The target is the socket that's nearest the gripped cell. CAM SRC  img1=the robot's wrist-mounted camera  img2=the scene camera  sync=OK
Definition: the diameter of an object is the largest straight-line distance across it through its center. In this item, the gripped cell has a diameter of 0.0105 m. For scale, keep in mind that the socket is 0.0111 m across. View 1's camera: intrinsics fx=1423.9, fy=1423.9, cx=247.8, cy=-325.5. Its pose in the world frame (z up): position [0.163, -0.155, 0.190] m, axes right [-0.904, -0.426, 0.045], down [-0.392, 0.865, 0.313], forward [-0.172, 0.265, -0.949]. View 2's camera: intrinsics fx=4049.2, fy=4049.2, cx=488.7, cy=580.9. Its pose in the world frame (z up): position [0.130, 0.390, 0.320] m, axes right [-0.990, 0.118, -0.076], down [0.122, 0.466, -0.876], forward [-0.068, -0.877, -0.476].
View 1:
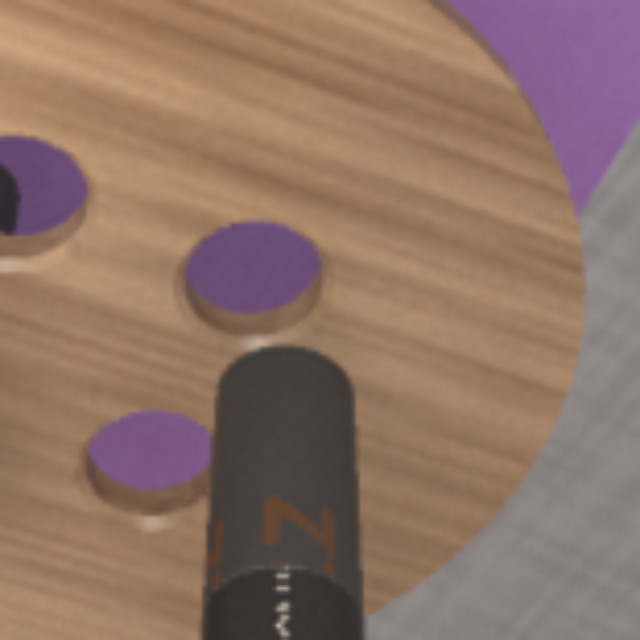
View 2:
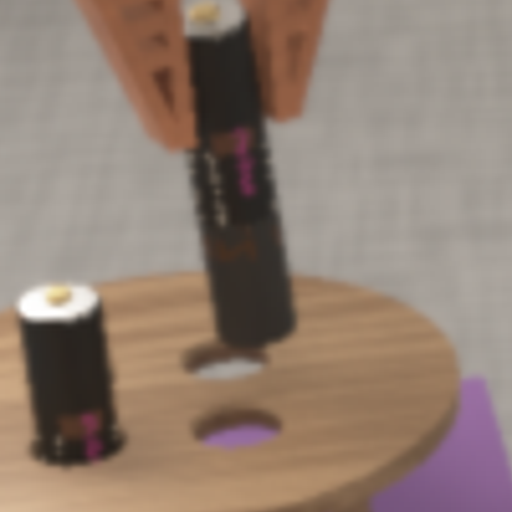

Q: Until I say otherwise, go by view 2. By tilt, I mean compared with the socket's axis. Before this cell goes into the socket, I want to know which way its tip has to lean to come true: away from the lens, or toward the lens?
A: Toward the lens
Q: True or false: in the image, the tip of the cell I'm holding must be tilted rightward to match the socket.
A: False
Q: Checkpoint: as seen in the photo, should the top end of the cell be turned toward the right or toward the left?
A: right
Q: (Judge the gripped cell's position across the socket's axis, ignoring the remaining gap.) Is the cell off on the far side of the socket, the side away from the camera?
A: No
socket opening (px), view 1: (254, 286)
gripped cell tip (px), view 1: (285, 393)
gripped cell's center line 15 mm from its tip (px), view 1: (283, 583)
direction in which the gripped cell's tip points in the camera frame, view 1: [0.03, -0.37, 0.93]
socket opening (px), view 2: (226, 357)
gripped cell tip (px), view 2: (257, 330)
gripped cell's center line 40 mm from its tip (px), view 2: (210, 48)
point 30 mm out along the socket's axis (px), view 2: (201, 141)
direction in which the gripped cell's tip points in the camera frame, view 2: [0.11, 0.83, 0.55]
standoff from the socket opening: 5.1 mm
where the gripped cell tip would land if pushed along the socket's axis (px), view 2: (261, 366)
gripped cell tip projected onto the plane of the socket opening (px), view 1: (280, 341)
